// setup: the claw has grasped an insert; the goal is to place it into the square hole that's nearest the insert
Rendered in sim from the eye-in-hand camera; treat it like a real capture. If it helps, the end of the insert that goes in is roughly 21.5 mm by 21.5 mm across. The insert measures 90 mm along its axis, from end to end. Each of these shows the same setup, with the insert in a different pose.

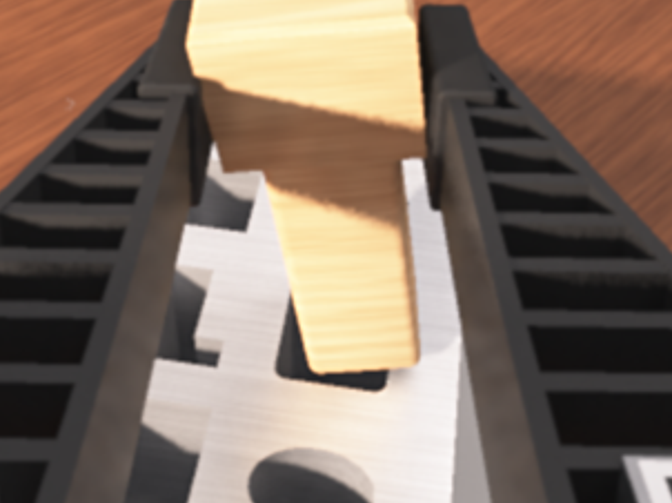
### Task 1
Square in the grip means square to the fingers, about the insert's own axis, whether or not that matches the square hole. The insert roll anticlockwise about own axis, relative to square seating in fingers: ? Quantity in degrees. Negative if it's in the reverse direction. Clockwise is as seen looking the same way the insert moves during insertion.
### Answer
0

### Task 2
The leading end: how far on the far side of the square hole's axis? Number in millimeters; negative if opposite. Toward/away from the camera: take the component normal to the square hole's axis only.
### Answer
+2

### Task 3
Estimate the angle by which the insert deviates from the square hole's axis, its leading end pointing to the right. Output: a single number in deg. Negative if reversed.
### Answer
+8

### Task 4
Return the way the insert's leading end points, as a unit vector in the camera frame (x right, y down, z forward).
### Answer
[0.11, 0.77, 0.63]

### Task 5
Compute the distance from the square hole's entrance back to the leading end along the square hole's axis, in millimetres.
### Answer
3

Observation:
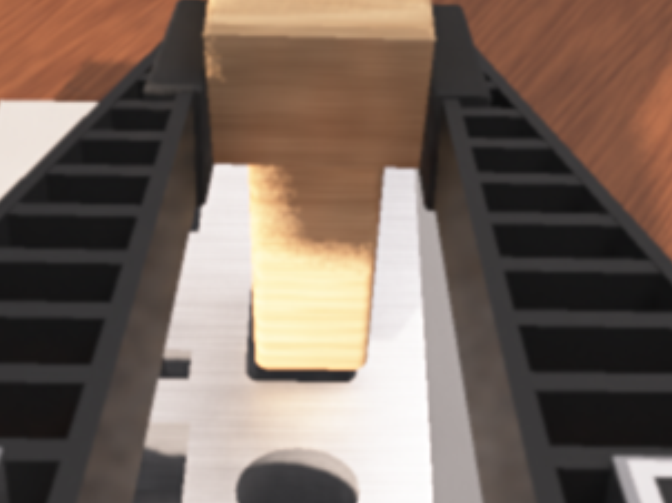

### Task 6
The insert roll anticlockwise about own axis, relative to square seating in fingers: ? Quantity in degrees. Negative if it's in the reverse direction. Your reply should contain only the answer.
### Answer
0

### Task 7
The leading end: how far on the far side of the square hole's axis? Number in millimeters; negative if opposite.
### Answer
0

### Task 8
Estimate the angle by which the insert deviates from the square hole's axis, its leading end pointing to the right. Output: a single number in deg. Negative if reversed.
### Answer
0

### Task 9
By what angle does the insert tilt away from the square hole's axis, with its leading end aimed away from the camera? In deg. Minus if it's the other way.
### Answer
-8

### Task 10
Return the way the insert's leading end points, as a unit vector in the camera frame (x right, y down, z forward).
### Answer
[-0.03, 0.77, 0.64]

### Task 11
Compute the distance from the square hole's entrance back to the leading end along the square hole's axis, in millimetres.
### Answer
4
